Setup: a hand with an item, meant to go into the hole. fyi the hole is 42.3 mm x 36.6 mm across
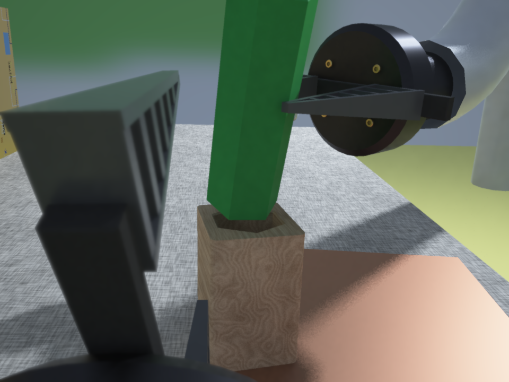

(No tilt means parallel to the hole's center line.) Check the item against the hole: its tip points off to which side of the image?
Left
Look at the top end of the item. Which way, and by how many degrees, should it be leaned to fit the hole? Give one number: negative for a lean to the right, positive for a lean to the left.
+6°
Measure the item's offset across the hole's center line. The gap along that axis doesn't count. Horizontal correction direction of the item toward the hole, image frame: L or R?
R
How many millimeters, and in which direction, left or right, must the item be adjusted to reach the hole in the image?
3.4 mm, right
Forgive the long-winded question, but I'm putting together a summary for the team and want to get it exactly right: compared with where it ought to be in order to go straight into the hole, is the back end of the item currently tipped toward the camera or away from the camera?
Toward
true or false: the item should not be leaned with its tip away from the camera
true
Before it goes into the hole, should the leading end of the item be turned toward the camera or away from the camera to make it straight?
toward
